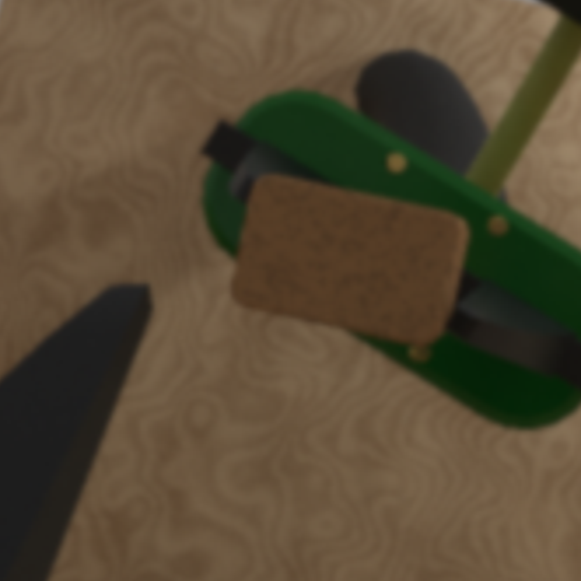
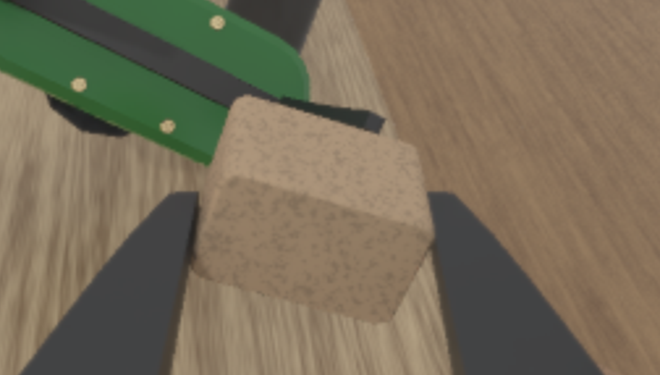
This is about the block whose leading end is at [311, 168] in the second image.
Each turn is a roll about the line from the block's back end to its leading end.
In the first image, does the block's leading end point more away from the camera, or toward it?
toward
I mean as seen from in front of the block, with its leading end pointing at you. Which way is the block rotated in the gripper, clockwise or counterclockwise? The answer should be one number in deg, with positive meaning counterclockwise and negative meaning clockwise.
19
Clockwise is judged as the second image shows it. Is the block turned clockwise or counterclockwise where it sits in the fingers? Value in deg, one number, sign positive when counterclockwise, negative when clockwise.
-19
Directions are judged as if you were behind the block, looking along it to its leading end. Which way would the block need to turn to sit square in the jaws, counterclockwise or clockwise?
counterclockwise
